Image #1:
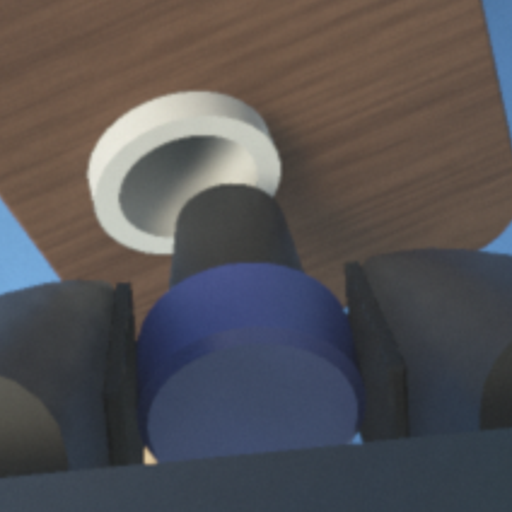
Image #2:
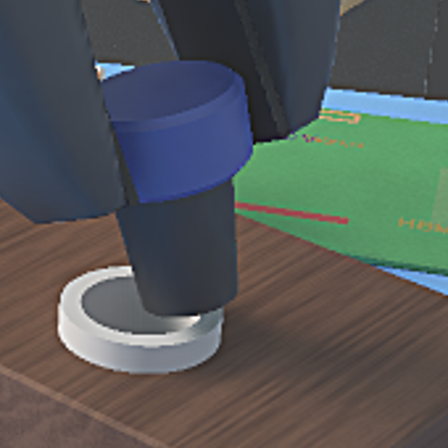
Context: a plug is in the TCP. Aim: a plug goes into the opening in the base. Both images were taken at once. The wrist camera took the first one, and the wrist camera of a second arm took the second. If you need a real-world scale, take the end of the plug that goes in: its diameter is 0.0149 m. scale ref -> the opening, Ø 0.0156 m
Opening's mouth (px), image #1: (188,188)
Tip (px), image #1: (230,228)
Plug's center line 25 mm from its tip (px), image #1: (250,398)
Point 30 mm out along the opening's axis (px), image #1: (262,422)
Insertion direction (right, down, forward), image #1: [-0.25, -0.62, 0.75]
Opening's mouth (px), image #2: (141,304)
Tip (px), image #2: (189,294)
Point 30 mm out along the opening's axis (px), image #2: (160,86)
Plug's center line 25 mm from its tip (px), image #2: (159,111)
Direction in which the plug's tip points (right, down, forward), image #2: [0.21, 0.86, 0.47]
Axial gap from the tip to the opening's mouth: 2.7 mm
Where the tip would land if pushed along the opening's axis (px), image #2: (187,313)
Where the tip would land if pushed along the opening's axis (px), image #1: (224,210)
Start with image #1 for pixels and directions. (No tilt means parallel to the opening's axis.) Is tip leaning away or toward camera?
away
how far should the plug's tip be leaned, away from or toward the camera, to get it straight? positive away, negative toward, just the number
-11°
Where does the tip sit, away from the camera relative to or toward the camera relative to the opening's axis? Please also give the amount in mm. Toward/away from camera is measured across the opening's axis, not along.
Away, 5.3 mm
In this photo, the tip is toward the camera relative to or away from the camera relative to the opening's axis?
Away
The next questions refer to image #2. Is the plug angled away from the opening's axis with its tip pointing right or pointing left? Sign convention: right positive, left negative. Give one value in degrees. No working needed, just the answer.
14
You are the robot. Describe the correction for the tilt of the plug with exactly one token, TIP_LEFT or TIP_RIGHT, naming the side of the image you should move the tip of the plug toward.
TIP_LEFT
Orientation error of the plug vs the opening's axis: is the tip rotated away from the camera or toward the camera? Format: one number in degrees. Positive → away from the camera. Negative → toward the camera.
-2
